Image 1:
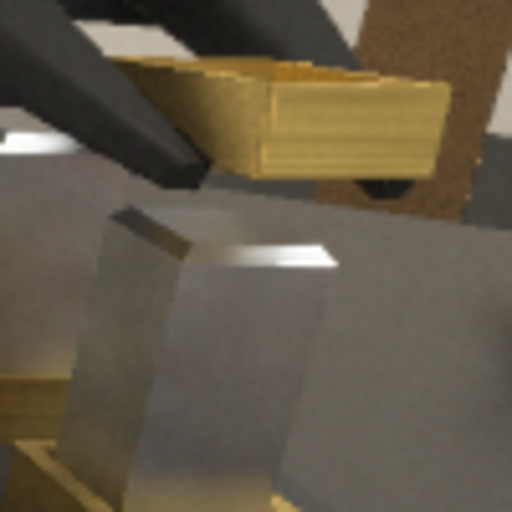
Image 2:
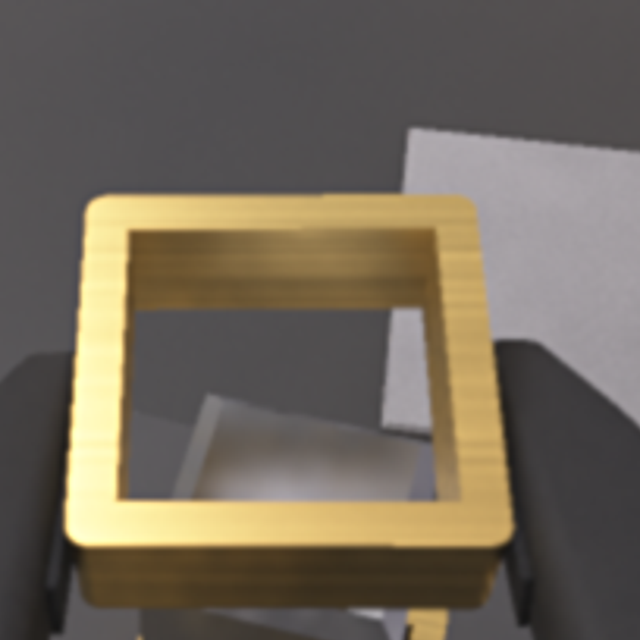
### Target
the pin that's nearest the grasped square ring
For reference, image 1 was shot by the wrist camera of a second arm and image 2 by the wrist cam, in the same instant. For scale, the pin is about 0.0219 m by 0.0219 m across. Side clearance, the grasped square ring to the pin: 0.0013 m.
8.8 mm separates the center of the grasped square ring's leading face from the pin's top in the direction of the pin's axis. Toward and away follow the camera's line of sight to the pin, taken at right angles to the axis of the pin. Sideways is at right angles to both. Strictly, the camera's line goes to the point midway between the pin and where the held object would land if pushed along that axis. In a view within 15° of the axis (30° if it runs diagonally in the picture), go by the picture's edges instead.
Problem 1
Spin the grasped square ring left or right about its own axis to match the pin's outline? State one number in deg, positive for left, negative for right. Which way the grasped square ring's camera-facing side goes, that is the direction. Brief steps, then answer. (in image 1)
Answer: Across its lower end, its midline runs from (173, 143) to (347, 178)
Matched to the pin, that would run from (198, 144) to (321, 178)
So it's rolled about 15° right
Final answer: 15
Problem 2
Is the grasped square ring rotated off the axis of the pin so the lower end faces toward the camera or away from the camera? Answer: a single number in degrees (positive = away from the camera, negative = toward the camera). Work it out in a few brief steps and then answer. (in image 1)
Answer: If it were straight, the grasped square ring would be seen about 79° from end-on
It's seen about 84° from end-on
Its back end leans 84 - 79 = 5° away from the camera, so its lower end points toward the camera
Final answer: -5
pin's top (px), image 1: (223, 225)
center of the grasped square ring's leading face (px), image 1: (257, 160)
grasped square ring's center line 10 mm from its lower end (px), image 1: (273, 81)
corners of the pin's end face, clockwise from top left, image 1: (131, 206), (251, 209), (319, 246), (193, 243)
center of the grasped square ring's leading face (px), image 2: (280, 432)
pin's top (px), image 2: (298, 504)
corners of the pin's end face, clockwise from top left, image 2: (223, 401), (420, 445), (381, 619), (168, 567)
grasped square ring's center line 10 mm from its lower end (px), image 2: (283, 366)
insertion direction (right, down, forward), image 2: [0.00, 0.63, 0.78]
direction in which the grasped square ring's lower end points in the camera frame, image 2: [0.03, 0.55, 0.84]
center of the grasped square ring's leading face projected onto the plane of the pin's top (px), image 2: (275, 493)
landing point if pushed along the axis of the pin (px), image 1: (240, 227)
